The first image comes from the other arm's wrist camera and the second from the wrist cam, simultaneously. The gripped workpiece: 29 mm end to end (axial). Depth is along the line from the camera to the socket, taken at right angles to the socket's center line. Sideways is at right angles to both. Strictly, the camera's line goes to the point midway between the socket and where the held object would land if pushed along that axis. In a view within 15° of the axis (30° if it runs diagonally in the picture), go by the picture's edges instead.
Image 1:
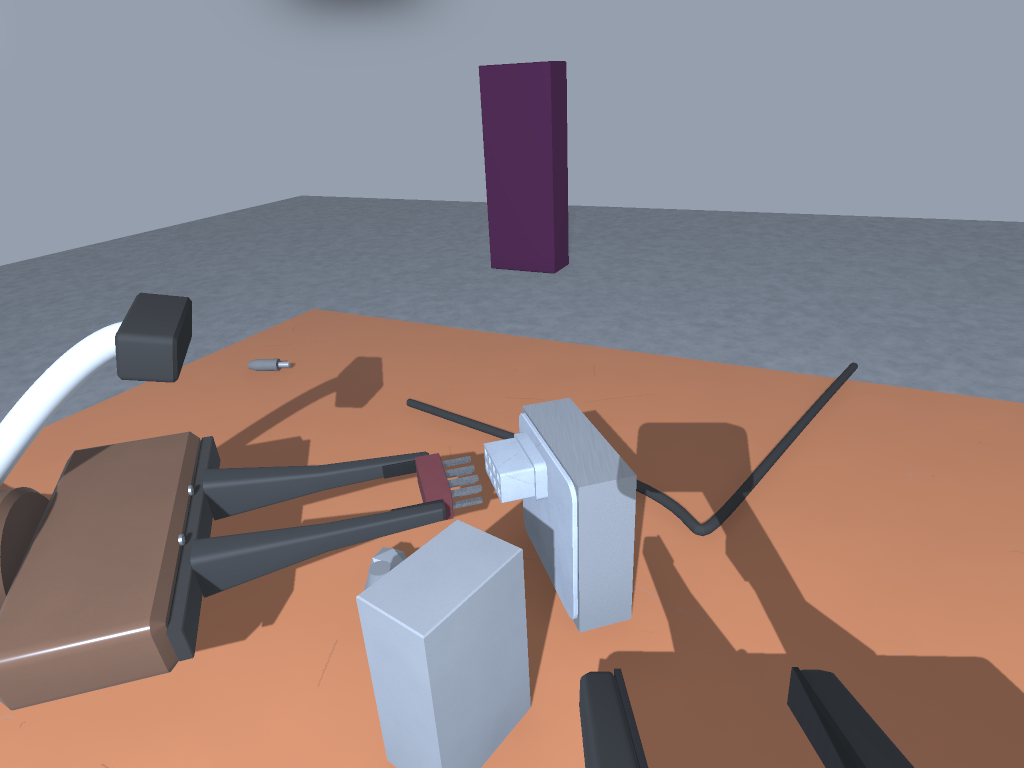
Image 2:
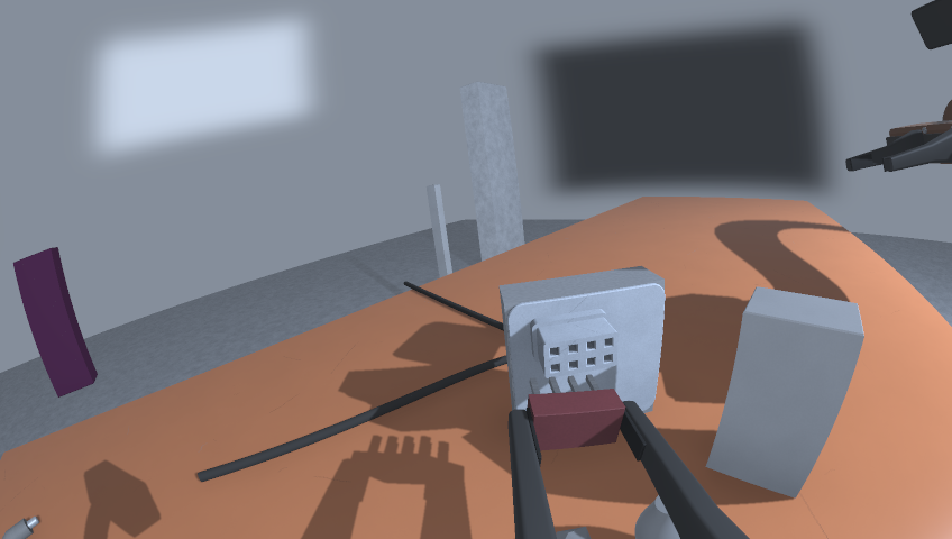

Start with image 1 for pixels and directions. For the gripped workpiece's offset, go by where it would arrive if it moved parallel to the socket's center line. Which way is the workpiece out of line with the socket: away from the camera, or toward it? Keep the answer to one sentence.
It is out of line away from the camera.
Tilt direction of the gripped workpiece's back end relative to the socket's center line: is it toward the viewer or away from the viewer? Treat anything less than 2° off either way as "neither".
neither
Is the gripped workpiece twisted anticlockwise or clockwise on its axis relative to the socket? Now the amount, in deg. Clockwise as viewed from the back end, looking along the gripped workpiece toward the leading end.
Clockwise, 8°
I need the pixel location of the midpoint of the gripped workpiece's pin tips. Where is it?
[476, 478]
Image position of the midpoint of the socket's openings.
[492, 472]
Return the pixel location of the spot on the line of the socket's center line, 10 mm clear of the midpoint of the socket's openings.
[473, 476]
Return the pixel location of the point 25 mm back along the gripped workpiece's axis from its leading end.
[428, 488]
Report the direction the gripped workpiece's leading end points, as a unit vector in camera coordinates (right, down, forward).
[0.96, -0.16, 0.23]
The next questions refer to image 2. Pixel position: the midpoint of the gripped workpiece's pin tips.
[560, 386]
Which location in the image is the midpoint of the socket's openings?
[582, 355]
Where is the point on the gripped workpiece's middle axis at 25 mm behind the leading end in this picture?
[575, 424]
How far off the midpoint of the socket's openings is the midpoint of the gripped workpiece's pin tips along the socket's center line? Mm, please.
6.4 mm
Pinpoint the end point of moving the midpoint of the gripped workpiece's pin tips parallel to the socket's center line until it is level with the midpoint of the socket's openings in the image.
[556, 378]
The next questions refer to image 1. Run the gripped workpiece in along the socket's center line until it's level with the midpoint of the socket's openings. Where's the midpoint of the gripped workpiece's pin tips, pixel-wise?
[488, 476]
